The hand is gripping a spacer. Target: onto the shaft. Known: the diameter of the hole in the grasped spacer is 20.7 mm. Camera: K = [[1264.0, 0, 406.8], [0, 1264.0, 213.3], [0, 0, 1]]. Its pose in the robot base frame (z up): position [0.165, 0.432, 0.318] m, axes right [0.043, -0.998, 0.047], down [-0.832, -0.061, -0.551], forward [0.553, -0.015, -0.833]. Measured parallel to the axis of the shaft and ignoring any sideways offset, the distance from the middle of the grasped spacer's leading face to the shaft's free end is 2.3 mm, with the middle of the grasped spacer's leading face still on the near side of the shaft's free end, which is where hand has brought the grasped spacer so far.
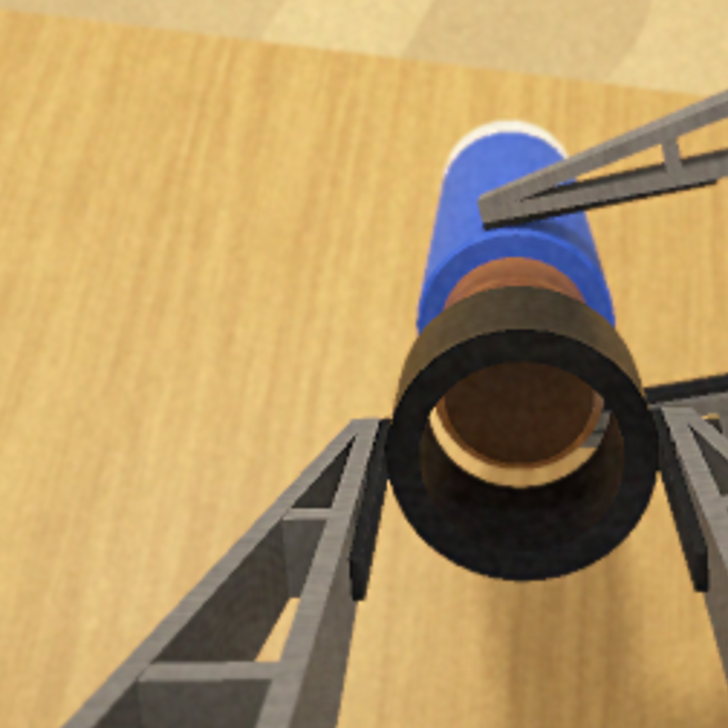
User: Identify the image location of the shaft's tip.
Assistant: (518, 394)
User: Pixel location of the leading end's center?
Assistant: (519, 401)
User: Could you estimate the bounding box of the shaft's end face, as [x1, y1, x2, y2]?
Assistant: [444, 323, 593, 463]
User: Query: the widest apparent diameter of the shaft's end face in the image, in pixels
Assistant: 150
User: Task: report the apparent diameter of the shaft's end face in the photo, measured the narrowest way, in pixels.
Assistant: 140
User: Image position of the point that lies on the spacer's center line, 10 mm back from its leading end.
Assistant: (520, 437)
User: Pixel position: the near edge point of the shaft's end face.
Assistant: (515, 323)
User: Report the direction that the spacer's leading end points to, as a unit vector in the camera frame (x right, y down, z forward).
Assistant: [0.07, -0.23, 0.97]
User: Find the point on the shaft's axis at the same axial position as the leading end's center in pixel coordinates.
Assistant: (519, 401)
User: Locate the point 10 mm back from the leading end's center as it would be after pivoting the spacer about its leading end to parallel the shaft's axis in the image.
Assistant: (520, 437)
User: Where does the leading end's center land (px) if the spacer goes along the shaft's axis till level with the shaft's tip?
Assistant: (518, 394)
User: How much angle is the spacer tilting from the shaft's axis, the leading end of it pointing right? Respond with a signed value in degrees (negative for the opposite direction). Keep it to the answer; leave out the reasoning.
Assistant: 0
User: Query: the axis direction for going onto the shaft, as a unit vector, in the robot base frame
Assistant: [0.73, -0.07, -0.68]
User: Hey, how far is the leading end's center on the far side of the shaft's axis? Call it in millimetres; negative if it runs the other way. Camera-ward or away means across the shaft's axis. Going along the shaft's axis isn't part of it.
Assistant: 0
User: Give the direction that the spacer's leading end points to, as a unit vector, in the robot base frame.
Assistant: [0.73, -0.07, -0.68]
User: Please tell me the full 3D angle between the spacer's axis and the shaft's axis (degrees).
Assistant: 0
